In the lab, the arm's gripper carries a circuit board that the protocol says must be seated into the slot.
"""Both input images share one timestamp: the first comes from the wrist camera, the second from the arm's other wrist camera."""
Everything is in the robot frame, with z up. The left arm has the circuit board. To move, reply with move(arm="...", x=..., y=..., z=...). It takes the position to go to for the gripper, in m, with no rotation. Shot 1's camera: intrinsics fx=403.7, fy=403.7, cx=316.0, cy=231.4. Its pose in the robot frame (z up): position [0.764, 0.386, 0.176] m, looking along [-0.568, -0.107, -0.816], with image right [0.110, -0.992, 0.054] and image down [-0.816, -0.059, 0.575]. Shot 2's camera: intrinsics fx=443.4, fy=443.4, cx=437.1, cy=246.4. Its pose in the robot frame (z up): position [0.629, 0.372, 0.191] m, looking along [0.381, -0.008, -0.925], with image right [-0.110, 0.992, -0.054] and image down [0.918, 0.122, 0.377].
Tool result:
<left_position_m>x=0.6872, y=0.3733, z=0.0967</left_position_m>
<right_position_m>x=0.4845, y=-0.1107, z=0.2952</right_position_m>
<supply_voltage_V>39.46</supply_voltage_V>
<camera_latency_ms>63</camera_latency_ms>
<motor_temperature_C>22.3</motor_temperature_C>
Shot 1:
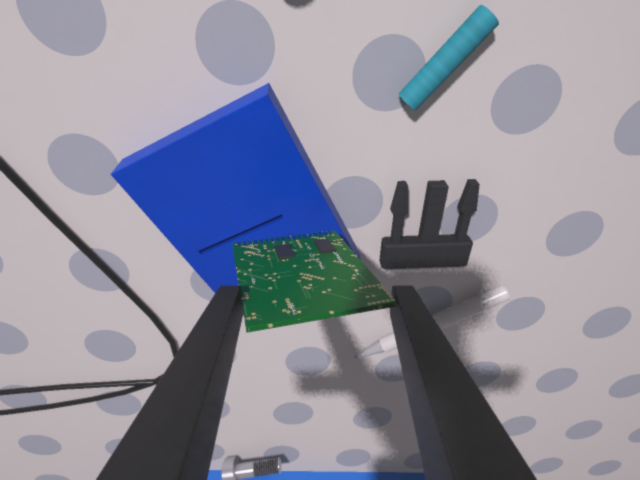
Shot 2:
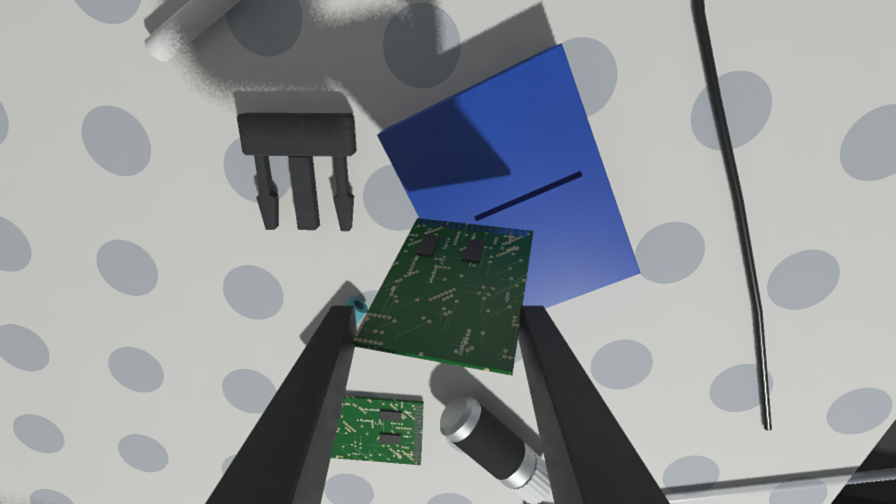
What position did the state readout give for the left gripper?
x=0.6872, y=0.3733, z=0.0967
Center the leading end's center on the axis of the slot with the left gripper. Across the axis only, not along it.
move(arm="left", x=0.6786, y=0.3908, z=0.0967)
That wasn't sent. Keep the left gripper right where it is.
move(arm="left", x=0.6872, y=0.3733, z=0.0967)
